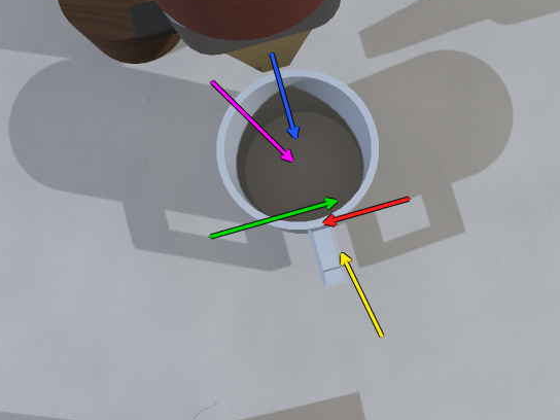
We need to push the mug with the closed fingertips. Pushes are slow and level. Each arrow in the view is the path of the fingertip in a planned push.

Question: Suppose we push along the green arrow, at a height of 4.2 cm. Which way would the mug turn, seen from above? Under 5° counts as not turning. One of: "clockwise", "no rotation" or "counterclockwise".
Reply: counterclockwise
